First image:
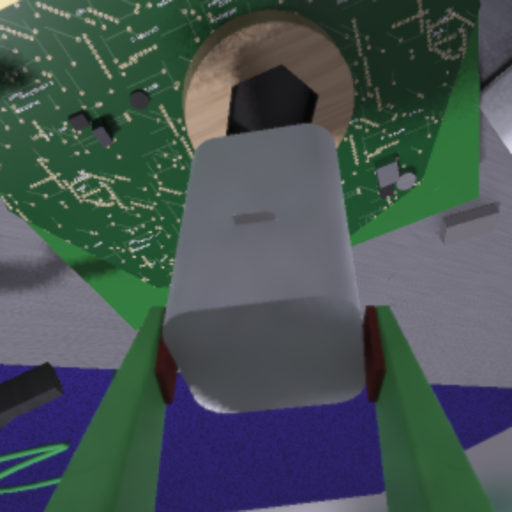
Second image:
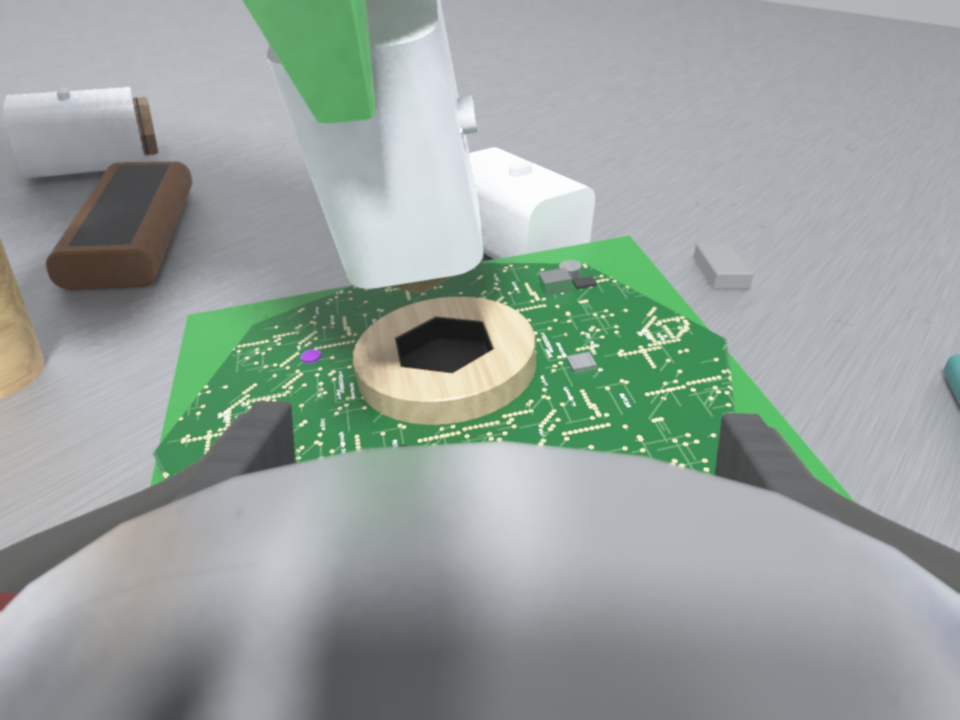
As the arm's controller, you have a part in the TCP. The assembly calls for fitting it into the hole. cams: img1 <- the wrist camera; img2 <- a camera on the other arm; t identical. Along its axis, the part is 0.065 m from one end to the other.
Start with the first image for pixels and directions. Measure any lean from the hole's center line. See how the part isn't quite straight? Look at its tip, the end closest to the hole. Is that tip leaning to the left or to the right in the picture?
Right

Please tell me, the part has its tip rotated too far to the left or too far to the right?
Too far to the right.

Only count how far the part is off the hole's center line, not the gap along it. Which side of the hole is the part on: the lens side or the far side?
the lens side

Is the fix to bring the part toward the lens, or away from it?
Away from the lens, 3 mm.

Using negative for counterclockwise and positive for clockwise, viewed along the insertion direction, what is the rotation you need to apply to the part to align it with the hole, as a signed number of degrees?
-10°

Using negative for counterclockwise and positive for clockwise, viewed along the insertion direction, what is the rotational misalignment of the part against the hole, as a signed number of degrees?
+10°

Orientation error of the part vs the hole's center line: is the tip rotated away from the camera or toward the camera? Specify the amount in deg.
5° away

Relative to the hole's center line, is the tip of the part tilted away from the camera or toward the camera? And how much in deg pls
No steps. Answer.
5° away
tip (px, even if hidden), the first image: (270,175)
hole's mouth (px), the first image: (271,115)
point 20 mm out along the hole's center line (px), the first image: (284,151)
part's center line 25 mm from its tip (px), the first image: (270,232)
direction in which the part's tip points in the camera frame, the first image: [-0.01, -0.77, 0.64]
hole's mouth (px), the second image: (443,343)
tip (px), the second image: (421,258)
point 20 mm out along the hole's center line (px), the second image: (434,285)
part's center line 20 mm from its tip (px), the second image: (404,196)
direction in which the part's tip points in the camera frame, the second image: [0.16, 0.69, 0.71]
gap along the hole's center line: 32 mm
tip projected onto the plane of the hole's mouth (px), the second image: (436,356)
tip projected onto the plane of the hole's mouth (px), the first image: (251,114)
